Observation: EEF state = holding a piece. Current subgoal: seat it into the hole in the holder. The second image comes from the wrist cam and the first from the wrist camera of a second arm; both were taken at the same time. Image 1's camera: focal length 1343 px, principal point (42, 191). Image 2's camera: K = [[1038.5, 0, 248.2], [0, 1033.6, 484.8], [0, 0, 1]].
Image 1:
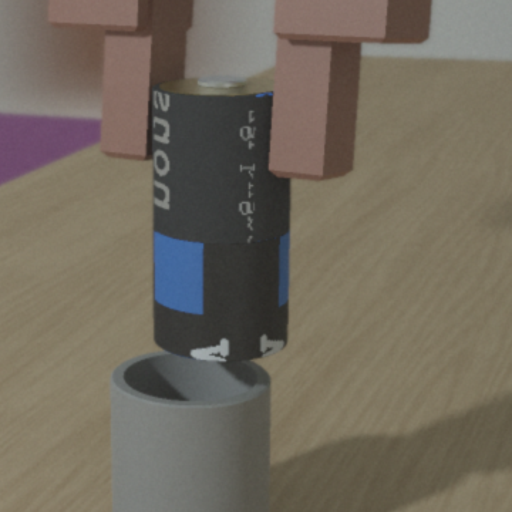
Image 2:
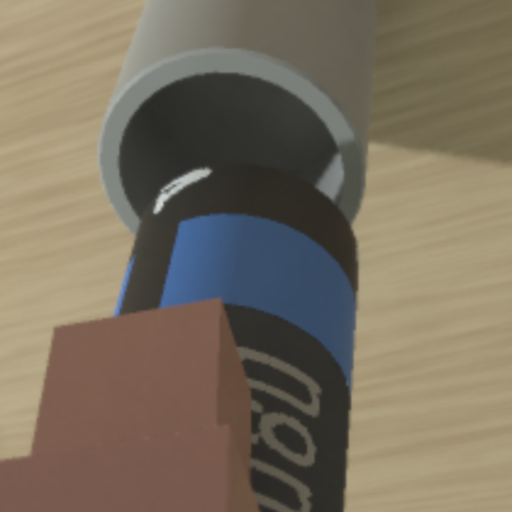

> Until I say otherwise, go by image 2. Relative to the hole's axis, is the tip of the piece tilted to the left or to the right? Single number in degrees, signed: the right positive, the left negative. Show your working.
Tip at (247, 258)
10 mm back along its center line: (237, 316)
If it were straight, that would be at (236, 316)
The difference has a component of 0.6 px to the right
At about 9.11 px/mm, that's 0.6 / 9.11 = 0.1 mm
Its tail end leans asin(0.1 / 10) = 1° that way, so its tip points to the left
Answer: -1
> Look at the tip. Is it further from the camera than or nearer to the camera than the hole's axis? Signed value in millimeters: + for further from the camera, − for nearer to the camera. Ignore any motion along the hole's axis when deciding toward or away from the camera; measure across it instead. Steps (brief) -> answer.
Image 2: tip at (247, 258), hole at (230, 177)
Image 1: tip at (220, 340), hole at (190, 375)
Let g be the gap along the axis, d the offset away from image 2's camera, and s the offset to the right in image 2
s ≈ 3.7 mm
In image 2 it looks 8.4 mm out along the axis: 0.58 g + 0.82 d - 0.02 s = 8.4
In image 1 it looks 7.0 mm out along the axis: 0.93 g - 0.28 d + 0.22 s = 7.0
Solving: g = 8.0 mm, d = 4.6 mm
Answer: 4.6
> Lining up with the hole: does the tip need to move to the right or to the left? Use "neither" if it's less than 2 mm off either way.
left
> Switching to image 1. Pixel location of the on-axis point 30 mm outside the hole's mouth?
(190, 229)
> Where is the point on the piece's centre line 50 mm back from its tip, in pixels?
(222, 85)
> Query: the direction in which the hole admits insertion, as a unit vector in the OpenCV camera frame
[0.03, 0.97, 0.23]
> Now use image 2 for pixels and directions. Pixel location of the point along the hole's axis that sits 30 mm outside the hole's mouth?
(192, 355)
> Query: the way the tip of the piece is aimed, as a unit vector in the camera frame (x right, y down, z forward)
[0.11, -0.77, 0.62]
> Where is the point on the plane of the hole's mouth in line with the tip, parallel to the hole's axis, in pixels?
(254, 216)
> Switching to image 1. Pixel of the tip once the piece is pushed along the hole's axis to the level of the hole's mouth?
(220, 378)
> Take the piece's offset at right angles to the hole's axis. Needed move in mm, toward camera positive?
-1.3 mm
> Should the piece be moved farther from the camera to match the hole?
Yes
